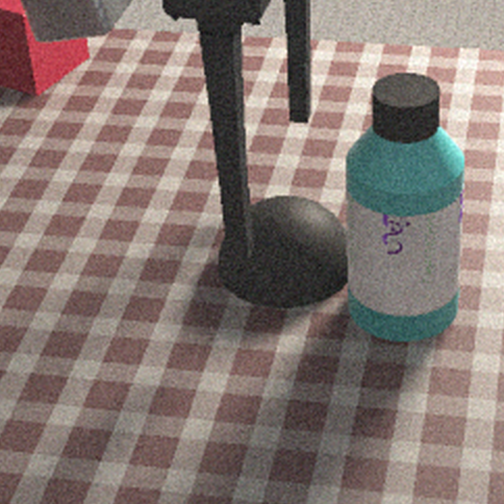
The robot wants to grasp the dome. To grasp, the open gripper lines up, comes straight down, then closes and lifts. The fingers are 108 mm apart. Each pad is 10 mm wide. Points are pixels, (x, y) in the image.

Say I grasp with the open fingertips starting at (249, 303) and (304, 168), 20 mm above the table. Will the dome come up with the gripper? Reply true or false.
false
